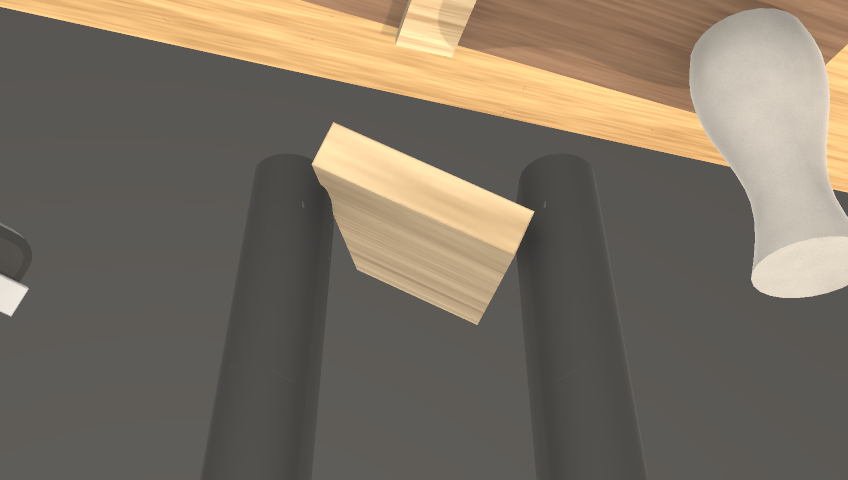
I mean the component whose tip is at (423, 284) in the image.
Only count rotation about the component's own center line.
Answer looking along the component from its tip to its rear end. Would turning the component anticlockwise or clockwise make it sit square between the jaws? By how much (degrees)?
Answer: Clockwise, 25 degrees
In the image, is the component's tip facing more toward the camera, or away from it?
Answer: Away
